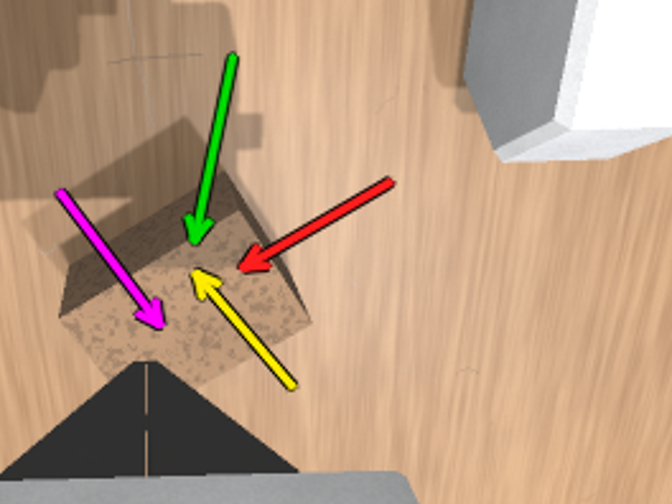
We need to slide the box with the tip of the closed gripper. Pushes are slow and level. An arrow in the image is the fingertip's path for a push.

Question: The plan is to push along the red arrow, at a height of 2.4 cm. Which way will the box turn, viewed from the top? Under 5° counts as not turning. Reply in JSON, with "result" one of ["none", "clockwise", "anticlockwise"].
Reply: {"result": "none"}
